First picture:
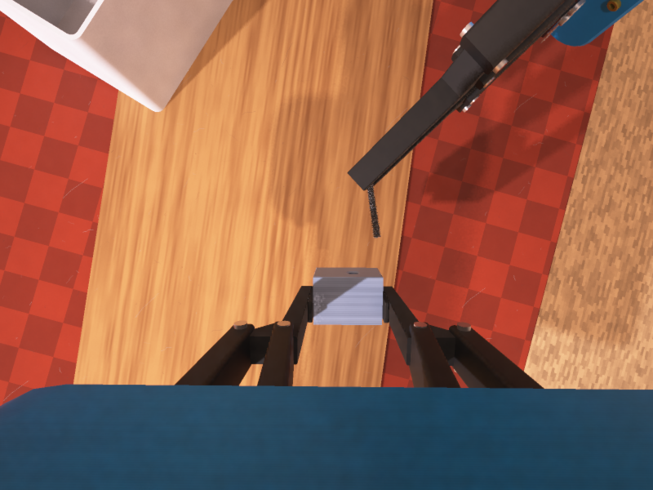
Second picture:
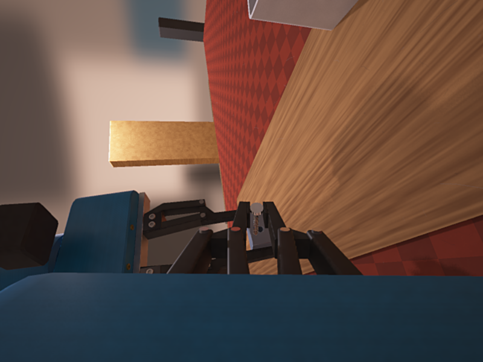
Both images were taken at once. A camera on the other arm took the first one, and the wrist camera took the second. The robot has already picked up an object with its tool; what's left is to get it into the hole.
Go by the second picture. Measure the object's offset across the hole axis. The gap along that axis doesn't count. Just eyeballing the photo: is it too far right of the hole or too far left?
It's too far left.

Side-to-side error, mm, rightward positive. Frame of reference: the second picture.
-3.2 mm

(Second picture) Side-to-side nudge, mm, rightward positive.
3.2 mm

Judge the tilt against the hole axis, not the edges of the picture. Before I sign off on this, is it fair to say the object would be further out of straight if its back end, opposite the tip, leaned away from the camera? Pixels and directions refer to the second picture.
Yes

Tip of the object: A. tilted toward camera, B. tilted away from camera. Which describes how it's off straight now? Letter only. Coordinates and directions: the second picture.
A

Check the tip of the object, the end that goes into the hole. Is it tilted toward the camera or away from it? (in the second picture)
Toward the camera

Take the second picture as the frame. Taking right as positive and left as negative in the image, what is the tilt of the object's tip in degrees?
3°

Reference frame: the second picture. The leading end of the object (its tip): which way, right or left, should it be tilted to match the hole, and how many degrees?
Left, 3°

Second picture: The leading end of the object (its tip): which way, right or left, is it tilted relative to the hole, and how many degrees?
Right, 3°

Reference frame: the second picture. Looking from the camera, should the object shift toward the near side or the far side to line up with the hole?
Far side

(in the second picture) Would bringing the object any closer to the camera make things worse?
Yes

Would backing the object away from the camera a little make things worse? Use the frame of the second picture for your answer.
No
